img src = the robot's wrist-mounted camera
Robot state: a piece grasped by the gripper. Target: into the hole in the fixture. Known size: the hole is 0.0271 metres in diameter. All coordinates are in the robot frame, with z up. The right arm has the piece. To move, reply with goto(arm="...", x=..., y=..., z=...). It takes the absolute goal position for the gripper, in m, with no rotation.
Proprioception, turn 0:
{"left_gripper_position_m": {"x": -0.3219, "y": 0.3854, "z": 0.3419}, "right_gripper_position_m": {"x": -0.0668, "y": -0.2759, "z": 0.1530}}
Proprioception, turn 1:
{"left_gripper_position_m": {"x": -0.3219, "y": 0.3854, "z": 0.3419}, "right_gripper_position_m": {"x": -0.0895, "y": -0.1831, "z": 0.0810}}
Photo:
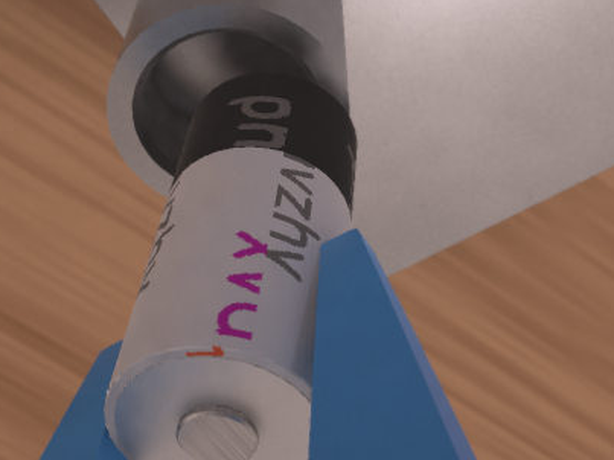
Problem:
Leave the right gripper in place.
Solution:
goto(arm="right", x=-0.0895, y=-0.1831, z=0.0810)
